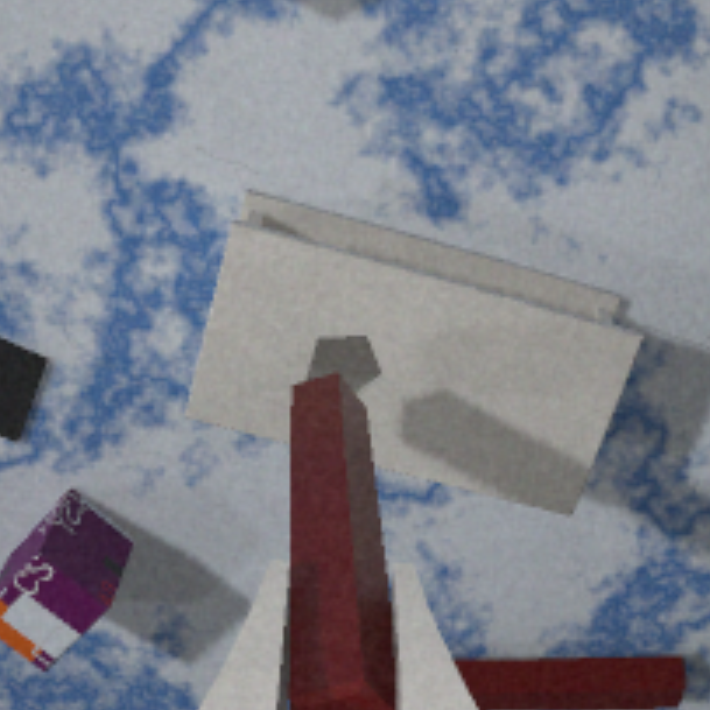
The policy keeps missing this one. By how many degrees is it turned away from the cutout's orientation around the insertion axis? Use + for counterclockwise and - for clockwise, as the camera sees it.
15°
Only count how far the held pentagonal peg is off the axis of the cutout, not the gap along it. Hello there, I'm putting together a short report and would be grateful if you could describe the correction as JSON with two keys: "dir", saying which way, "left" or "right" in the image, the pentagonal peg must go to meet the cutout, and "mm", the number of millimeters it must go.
{"dir": "right", "mm": 3.1}
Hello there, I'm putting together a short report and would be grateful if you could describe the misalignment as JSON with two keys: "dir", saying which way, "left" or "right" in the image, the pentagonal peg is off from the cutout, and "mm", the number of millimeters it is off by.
{"dir": "left", "mm": 3.1}
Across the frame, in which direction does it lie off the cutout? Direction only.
left
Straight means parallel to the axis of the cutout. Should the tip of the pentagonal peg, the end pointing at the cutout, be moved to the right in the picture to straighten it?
Yes
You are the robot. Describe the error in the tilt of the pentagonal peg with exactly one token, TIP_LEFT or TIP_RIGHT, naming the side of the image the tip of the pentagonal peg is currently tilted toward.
TIP_LEFT
